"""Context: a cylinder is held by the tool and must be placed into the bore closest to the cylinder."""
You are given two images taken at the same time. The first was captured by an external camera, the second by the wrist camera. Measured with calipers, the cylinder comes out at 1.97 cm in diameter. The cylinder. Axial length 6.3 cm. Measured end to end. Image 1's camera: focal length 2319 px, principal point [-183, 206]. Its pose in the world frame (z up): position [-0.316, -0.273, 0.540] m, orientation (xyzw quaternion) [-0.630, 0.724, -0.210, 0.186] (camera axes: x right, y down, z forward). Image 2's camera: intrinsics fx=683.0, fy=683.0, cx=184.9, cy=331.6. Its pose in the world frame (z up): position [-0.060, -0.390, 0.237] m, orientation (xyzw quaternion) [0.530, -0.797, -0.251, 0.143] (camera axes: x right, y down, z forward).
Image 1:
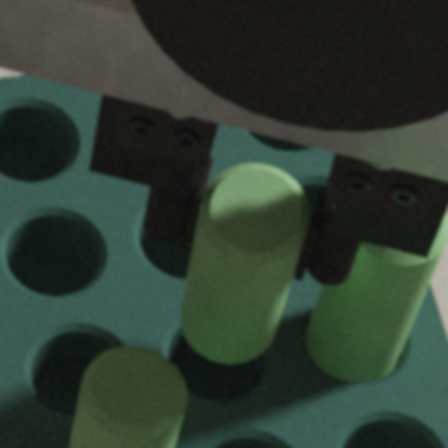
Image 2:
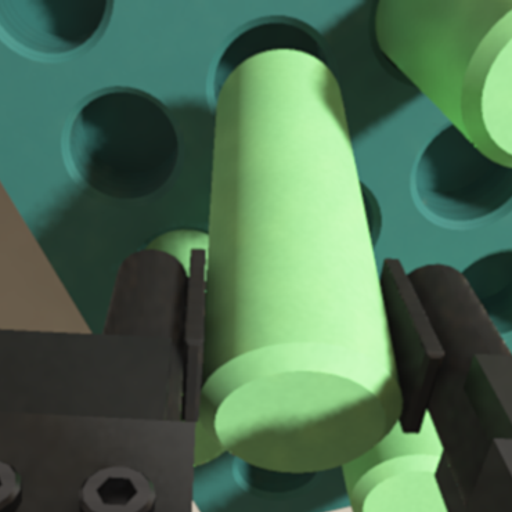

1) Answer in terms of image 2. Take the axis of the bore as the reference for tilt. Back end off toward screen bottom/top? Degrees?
Toward screen bottom, 12°

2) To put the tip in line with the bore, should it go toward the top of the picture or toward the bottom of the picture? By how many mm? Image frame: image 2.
0 mm

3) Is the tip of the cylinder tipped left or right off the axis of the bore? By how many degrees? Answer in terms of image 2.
Right, 1°
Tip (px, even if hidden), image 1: [228, 320]
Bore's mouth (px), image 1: [218, 354]
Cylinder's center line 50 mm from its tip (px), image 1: [249, 236]
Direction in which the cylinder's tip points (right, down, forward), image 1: [0.09, 0.36, 0.93]
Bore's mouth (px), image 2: [272, 86]
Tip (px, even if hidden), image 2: [278, 105]
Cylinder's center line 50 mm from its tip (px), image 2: [292, 327]
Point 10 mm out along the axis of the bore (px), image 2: [276, 102]
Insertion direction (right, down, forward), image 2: [0.04, -0.55, 0.83]
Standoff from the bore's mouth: 13 mm
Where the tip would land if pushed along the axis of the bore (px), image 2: [272, 84]
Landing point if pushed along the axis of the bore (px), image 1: [218, 352]
